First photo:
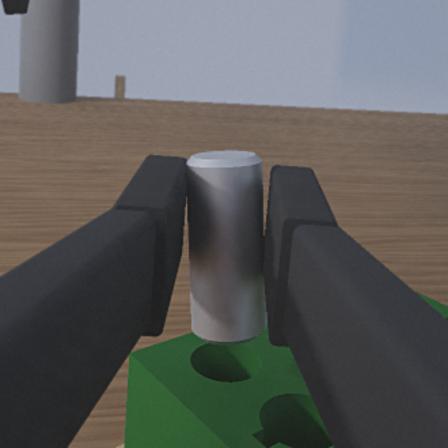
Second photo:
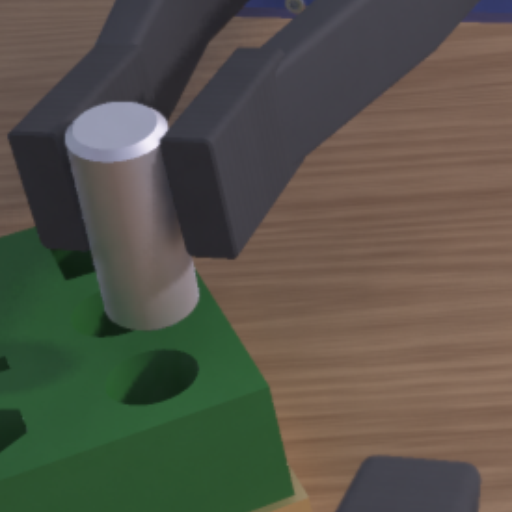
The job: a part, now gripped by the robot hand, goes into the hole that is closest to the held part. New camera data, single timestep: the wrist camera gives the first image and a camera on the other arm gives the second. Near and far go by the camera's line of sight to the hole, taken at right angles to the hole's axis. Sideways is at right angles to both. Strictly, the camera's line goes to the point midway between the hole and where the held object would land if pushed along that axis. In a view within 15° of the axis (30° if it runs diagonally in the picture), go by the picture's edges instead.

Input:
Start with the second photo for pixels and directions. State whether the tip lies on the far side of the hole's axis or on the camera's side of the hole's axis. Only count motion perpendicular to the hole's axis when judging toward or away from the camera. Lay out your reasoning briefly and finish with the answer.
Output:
The second photo: tip at (153, 305), hole at (152, 376)
The first photo: tip at (229, 331), hole at (226, 360)
Let g be the gap along the axis, d the offset away from the second photo's camera, and s the offset to the right in the second photo
s ≈ 3.6 mm
In the second photo it looks 12.5 mm out along the axis: 0.83 g + 0.56 d = 12.5
In the first photo it looks 6.1 mm out along the axis: 0.85 g - 0.43 d - 0.29 s = 6.1
Solving: g = 11.3 mm, d = 5.6 mm
So: Far side
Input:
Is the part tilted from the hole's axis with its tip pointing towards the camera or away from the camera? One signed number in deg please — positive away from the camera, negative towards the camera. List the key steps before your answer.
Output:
Tip at (153, 305)
30 mm back along its center line: (125, 172)
If it were straight, that would be at (113, 162)
The difference has a component of 10.9 px towards the camera
At about 2.72 px/mm, that's 10.9 / 2.72 = 4.0 mm
Its back end leans asin(4.0 / 30) = 8° that way, so its tip points away from the camera
So: 8
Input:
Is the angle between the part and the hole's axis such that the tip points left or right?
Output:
Left
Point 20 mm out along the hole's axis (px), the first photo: (232, 281)
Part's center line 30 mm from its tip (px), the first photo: (225, 199)
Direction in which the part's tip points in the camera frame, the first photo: [0.03, 1.00, 0.08]
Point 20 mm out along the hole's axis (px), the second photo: (126, 286)
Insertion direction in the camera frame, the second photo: [0.08, 0.80, 0.59]
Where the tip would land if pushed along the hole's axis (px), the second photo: (166, 355)
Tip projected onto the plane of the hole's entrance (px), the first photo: (225, 377)
